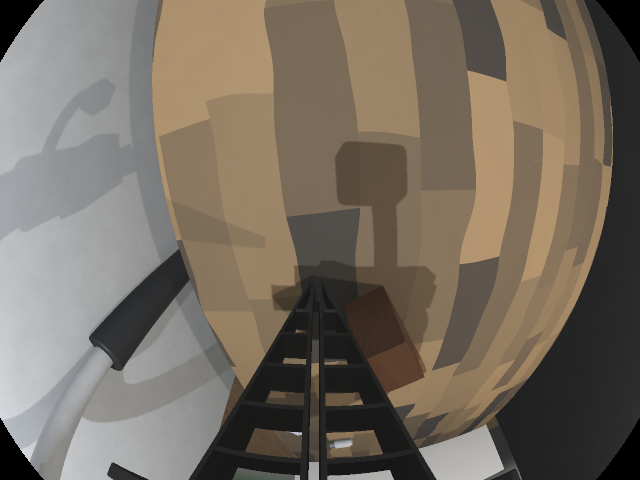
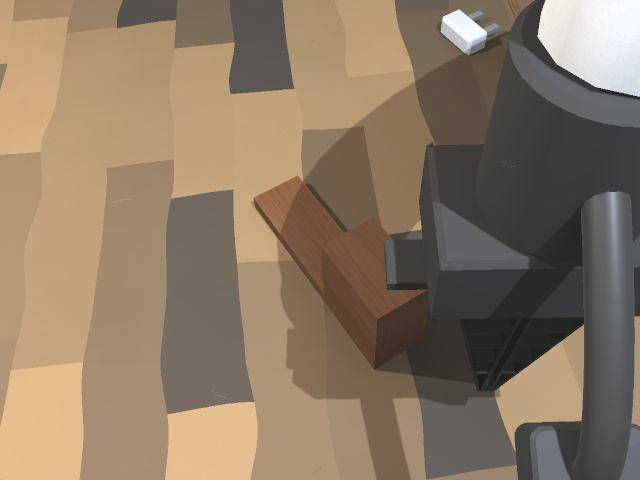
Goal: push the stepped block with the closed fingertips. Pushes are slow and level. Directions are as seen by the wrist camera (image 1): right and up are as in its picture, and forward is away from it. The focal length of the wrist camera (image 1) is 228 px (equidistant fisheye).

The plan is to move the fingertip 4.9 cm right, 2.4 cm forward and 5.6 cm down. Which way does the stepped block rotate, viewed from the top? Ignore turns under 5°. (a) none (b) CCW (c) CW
a

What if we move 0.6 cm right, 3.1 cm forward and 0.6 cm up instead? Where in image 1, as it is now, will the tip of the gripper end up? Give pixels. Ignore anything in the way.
(324, 271)

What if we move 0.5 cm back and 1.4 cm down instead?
(316, 311)
